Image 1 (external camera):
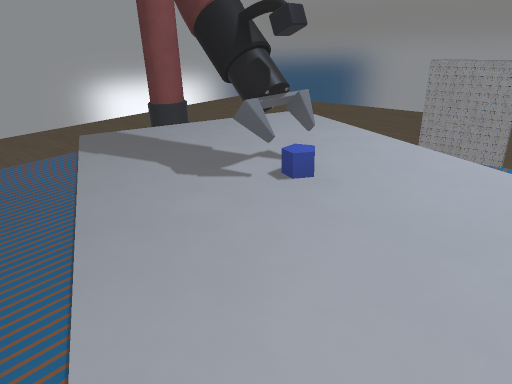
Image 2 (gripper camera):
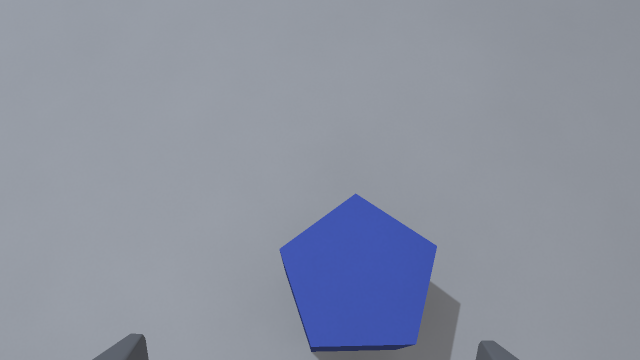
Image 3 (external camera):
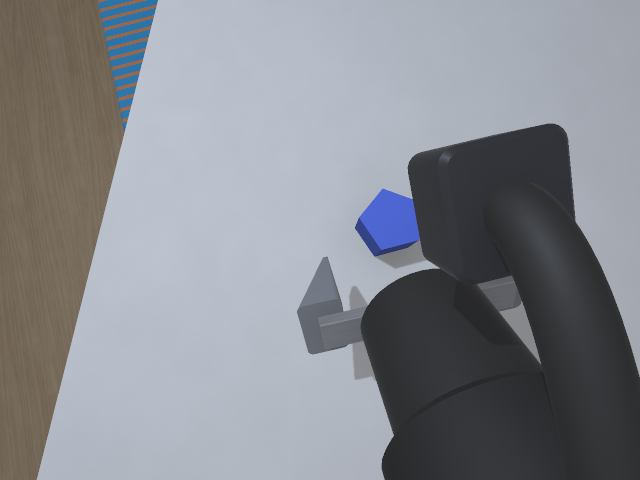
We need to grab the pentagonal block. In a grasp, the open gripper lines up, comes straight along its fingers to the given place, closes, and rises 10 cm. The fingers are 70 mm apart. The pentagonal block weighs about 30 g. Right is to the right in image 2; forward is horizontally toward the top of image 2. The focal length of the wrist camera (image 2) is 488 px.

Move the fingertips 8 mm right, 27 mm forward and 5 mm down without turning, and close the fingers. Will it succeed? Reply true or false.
false

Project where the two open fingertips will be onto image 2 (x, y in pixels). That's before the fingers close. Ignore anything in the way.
(201, 240) and (488, 246)

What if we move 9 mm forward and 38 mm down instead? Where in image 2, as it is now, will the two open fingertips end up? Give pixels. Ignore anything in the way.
(192, 327) and (431, 331)
